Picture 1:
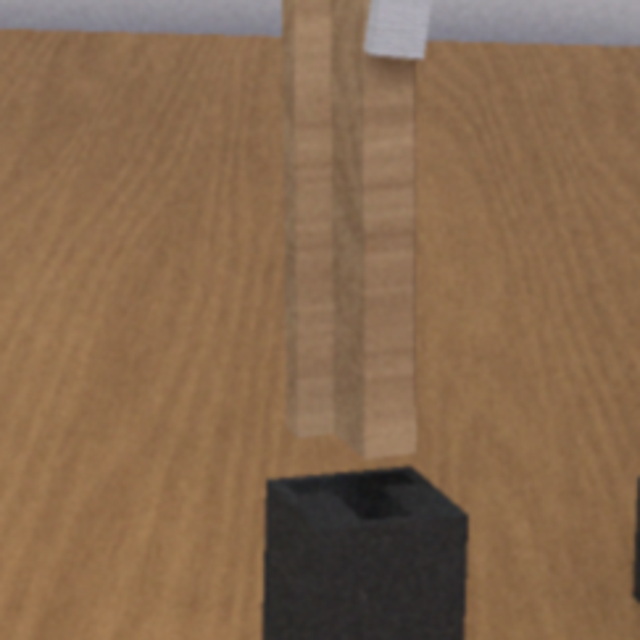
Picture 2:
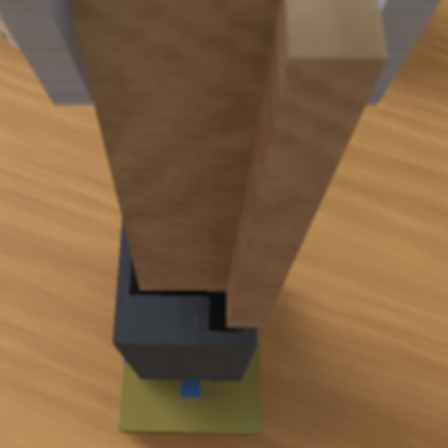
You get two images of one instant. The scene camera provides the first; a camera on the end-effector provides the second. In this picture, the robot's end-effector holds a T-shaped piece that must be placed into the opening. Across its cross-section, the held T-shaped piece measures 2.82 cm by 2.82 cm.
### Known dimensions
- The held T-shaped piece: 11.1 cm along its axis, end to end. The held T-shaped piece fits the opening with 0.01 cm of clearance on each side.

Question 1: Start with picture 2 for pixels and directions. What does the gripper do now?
Move the T-shaped piece 3.7 mm left and 1.4 mm up in the image. Then push it straight in.
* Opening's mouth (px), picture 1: (365, 496)
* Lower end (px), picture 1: (367, 437)
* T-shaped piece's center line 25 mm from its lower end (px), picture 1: (366, 327)
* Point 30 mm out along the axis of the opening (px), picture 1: (369, 364)
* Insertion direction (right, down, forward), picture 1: [-0.03, 0.99, 0.11]
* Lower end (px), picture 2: (201, 265)
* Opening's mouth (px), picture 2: (187, 272)
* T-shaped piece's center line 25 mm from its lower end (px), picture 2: (203, 230)
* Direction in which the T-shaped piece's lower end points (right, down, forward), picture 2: [-0.03, 0.47, 0.88]
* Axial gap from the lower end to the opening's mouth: 12.2 mm
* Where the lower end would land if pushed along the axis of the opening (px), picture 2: (201, 278)
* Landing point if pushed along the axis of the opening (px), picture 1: (365, 491)
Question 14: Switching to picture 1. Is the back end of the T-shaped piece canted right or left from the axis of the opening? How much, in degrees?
2 degrees left
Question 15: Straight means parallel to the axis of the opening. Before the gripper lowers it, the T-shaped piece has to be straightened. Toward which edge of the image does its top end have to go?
Right
